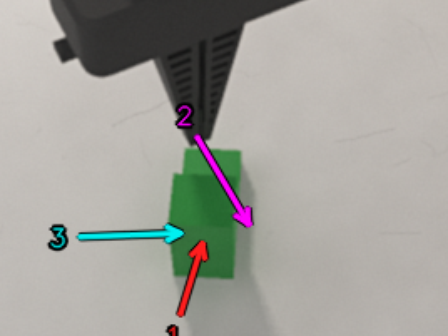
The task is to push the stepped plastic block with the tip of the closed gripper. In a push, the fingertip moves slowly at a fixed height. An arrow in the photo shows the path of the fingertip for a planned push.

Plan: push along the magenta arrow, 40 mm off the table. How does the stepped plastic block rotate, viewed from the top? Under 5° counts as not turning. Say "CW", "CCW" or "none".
CW
